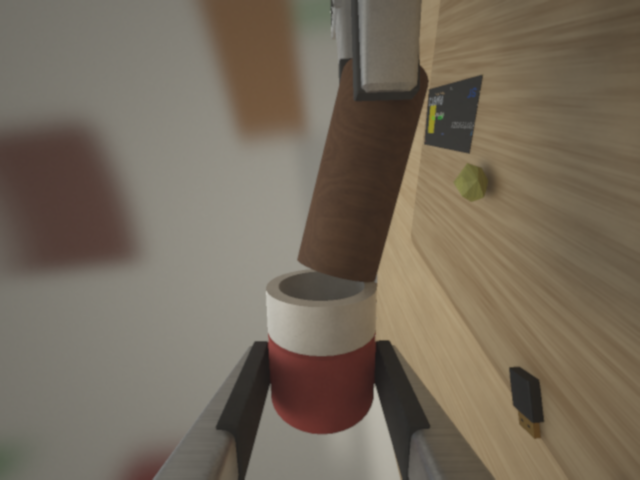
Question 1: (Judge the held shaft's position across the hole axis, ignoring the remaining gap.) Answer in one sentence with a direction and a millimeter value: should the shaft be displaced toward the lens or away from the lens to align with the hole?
It should be displaced 6 mm toward the lens.
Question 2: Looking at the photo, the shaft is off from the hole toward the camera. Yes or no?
No
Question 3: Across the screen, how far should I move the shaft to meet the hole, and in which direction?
6 mm to the left
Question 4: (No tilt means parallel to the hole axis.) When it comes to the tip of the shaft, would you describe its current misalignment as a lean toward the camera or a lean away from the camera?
Toward
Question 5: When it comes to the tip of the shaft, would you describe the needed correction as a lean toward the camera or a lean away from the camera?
Away
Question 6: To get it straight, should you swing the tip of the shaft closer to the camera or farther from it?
farther
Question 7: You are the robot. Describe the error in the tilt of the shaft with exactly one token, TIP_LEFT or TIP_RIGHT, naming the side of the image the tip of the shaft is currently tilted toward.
TIP_LEFT
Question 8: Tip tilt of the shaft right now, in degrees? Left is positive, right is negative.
+14°
